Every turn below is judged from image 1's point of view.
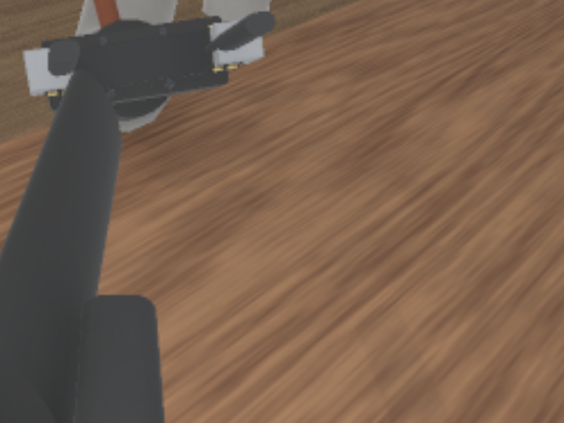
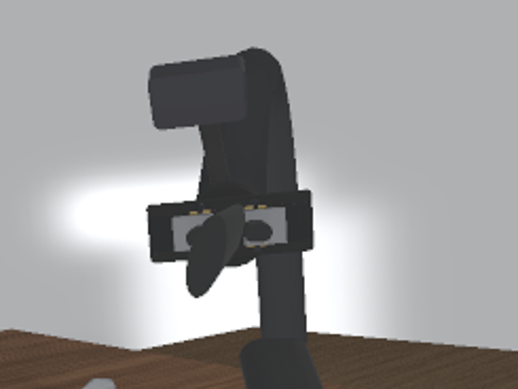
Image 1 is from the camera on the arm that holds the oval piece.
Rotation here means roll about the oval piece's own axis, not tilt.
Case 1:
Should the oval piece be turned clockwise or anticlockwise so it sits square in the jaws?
Clockwise

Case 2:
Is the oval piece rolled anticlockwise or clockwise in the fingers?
Anticlockwise
